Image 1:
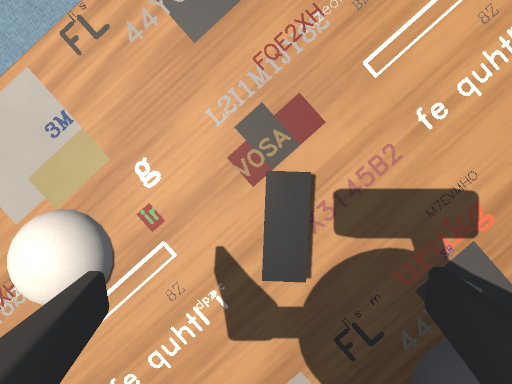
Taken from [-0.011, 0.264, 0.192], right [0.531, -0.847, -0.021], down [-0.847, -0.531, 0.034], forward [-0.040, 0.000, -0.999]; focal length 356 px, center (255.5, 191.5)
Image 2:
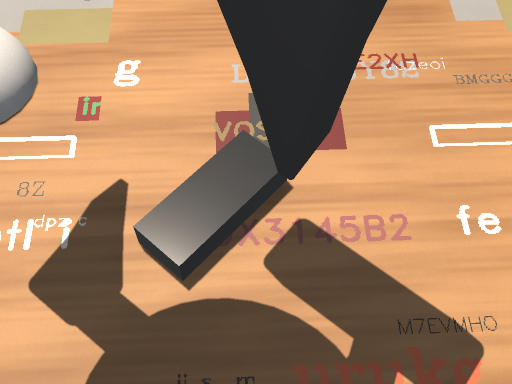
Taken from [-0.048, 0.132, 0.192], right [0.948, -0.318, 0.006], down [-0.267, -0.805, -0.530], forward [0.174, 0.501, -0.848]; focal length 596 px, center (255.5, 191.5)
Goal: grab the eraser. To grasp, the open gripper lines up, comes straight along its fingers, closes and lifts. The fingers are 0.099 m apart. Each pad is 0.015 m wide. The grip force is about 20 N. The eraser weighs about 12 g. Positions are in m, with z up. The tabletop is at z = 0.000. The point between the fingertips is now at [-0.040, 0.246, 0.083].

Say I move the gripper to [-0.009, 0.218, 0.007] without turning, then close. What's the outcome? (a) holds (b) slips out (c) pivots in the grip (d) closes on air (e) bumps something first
a
